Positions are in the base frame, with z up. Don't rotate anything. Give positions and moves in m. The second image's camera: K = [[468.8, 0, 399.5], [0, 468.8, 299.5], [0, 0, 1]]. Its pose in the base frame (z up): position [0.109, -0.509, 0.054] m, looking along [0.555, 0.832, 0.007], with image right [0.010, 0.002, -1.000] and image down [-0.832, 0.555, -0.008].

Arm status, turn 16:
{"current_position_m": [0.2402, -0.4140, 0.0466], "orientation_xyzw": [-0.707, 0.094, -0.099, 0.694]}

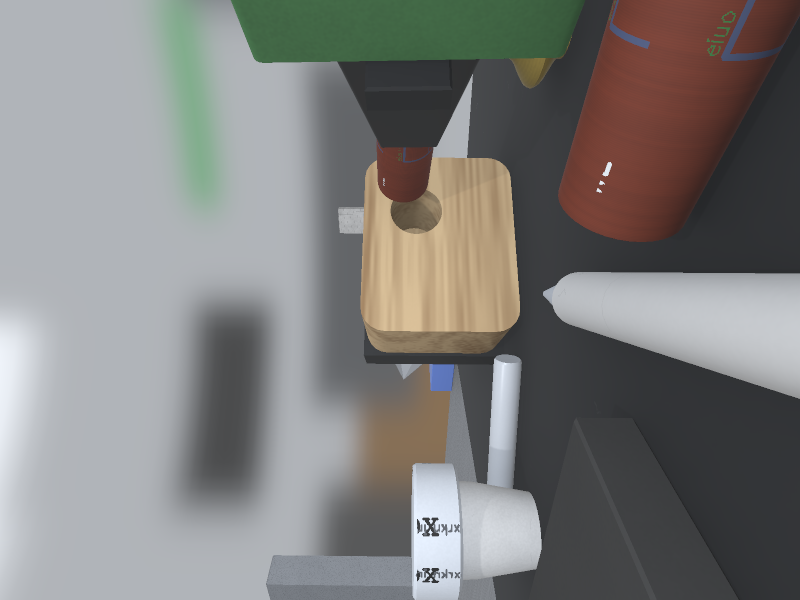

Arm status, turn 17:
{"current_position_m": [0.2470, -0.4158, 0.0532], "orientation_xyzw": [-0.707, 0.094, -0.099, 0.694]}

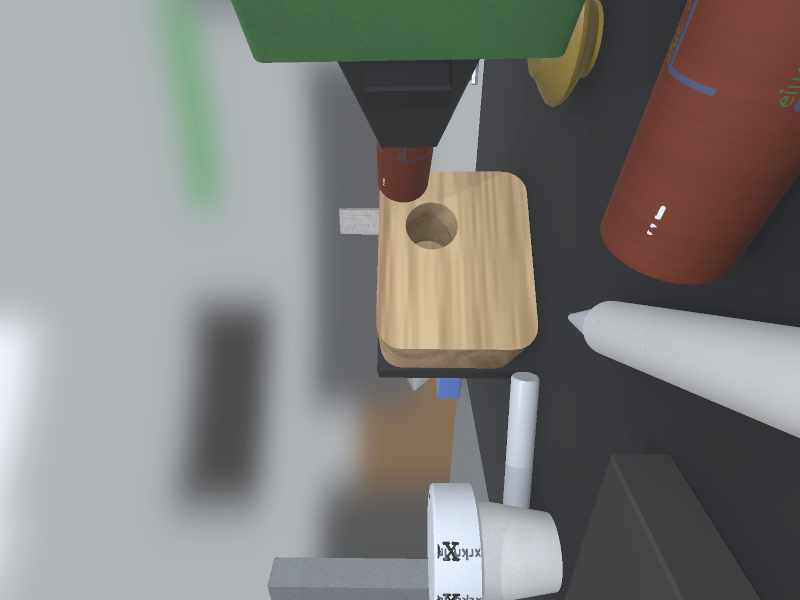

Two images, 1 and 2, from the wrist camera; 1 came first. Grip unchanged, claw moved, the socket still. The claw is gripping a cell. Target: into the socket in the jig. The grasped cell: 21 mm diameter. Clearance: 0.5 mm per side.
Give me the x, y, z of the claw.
[0.2470, -0.4158, 0.0532]
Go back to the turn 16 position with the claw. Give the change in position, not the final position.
[-0.0068, 0.0018, -0.0066]
